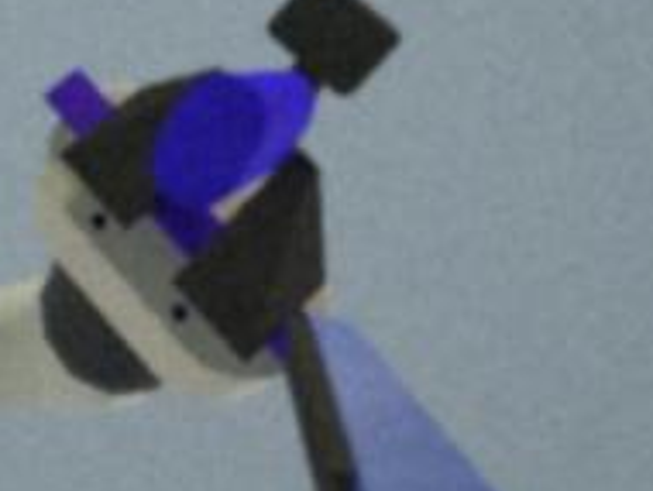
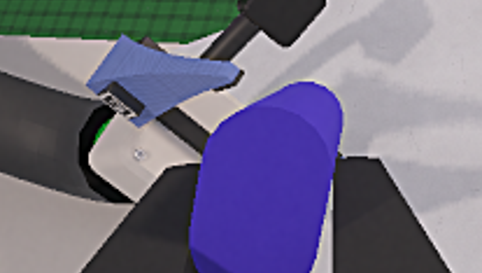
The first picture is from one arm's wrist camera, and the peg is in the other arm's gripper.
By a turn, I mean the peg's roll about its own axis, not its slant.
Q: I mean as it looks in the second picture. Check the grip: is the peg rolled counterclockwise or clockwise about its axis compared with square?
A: Clockwise

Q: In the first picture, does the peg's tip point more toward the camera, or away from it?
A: Toward

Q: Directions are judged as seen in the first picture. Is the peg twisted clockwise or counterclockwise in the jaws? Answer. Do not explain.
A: Counterclockwise

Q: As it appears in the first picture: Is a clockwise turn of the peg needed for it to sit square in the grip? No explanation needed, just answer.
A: Yes

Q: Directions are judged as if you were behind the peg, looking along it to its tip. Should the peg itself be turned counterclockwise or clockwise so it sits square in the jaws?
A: Counterclockwise
